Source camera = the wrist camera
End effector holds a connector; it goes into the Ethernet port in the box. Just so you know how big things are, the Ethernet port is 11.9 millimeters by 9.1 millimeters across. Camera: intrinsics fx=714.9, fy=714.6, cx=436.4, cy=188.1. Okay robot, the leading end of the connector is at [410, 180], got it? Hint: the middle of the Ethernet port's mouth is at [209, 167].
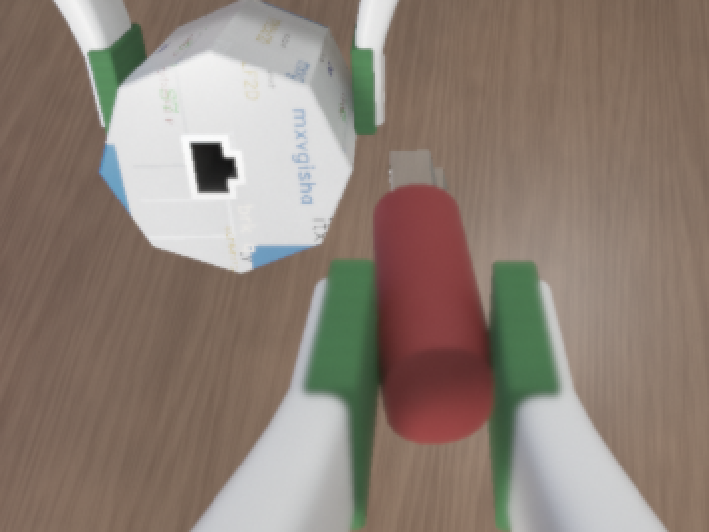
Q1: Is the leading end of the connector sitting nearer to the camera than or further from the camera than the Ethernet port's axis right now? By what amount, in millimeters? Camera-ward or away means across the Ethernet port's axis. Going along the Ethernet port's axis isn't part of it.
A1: 20.9 mm nearer
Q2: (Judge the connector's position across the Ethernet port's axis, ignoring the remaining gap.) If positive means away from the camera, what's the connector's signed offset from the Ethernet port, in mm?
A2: -20.9 mm
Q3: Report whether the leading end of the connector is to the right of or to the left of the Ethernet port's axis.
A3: Right
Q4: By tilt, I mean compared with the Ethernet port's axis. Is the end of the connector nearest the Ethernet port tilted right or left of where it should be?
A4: left
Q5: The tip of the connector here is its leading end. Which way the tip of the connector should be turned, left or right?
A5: It should be turned to the right.
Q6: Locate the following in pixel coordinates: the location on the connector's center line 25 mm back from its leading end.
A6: [421, 264]
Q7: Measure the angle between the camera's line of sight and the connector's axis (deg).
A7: 28
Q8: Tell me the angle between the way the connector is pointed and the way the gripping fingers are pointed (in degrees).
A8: 5
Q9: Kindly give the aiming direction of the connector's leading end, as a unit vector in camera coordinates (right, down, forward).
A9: [-0.09, -0.48, 0.87]
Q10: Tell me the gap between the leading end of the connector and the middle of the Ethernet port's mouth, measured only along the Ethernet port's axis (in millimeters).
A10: 23.9
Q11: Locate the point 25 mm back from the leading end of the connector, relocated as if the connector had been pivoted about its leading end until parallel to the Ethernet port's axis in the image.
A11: [412, 264]
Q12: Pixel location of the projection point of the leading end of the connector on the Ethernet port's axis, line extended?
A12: [177, 229]
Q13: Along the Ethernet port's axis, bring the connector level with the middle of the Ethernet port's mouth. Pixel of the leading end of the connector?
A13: [408, 124]
